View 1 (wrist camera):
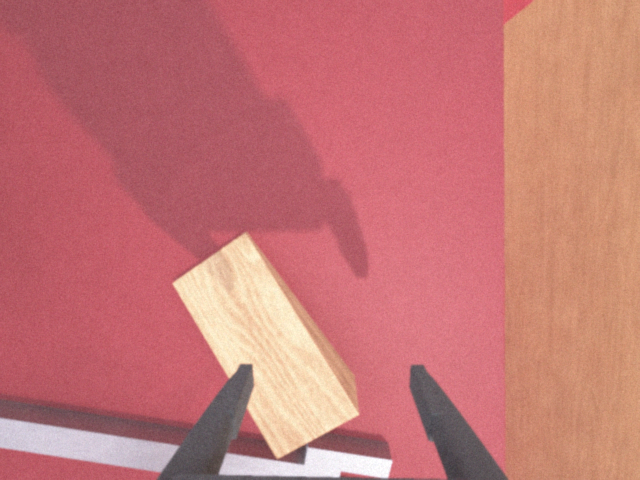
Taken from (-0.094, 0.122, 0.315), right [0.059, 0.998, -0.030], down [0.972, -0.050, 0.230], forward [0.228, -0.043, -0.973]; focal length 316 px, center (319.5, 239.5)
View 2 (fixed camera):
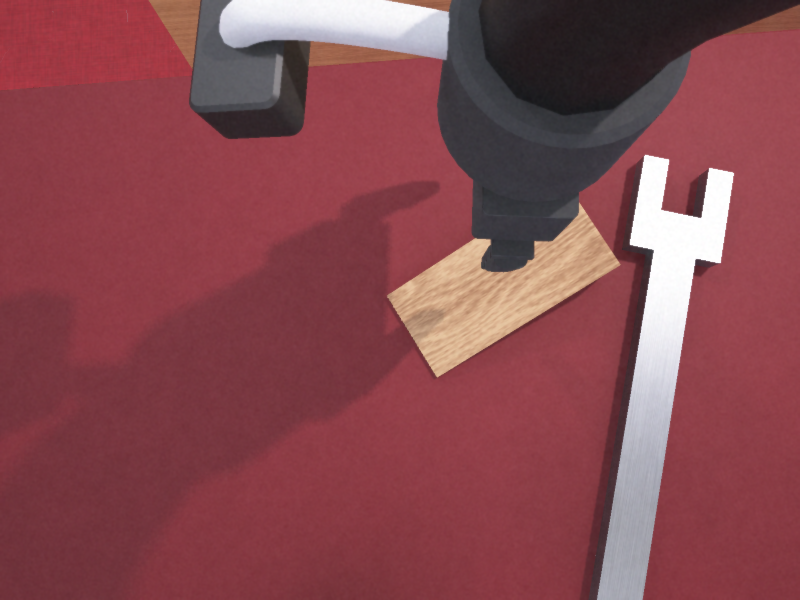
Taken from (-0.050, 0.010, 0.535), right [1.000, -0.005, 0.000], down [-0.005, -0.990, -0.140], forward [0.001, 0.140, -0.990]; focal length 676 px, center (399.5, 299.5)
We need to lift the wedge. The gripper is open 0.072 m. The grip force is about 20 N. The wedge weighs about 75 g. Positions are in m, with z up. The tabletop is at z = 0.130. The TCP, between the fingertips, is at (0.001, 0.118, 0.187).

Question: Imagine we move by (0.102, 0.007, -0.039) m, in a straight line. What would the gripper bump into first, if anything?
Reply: The wedge

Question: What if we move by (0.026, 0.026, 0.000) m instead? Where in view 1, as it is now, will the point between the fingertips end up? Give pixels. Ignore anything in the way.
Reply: (388, 420)

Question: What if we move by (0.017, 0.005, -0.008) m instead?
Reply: (343, 393)

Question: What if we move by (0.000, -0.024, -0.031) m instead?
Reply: (288, 341)

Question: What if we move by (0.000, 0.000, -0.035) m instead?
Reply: (330, 335)

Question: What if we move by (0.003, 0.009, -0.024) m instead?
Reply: (347, 350)

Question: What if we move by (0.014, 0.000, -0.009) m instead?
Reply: (332, 387)

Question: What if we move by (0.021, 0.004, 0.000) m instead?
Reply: (341, 413)
